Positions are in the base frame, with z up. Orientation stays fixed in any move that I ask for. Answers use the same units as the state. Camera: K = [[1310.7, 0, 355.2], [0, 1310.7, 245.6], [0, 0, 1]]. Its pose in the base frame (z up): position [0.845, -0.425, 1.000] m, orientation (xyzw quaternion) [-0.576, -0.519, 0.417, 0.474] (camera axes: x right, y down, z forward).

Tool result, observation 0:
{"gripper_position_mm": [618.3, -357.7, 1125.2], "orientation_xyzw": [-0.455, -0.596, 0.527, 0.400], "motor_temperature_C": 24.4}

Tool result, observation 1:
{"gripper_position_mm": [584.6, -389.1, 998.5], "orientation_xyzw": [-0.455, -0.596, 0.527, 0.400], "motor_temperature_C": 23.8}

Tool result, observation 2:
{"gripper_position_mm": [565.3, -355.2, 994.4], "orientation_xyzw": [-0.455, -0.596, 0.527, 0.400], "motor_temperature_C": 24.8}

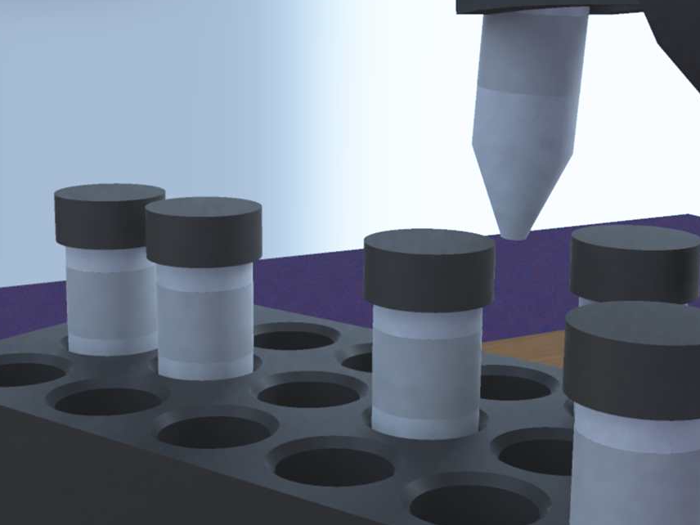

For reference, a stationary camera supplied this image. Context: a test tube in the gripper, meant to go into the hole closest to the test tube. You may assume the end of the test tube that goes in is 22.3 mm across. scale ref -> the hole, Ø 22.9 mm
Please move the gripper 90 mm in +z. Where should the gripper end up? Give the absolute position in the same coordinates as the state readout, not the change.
[565.3, -355.2, 1084.4]

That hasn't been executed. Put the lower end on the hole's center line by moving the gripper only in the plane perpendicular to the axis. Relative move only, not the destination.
[0.6, -1.8, 0.0]
